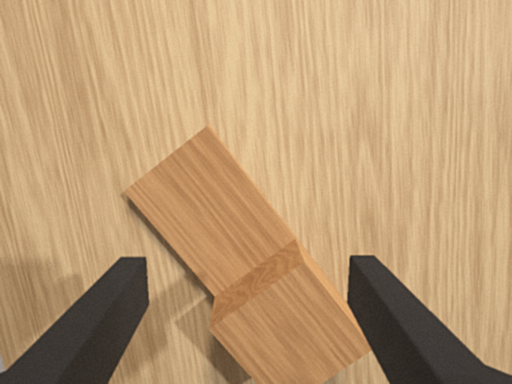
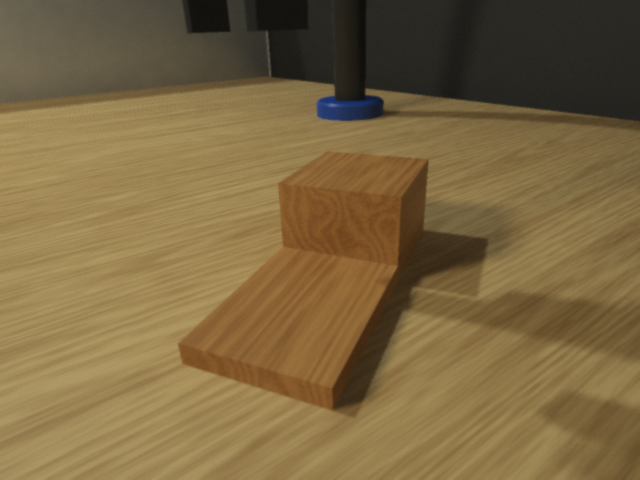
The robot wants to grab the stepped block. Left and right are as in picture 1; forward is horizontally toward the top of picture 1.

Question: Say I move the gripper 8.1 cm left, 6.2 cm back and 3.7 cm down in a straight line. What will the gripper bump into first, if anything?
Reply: Nothing
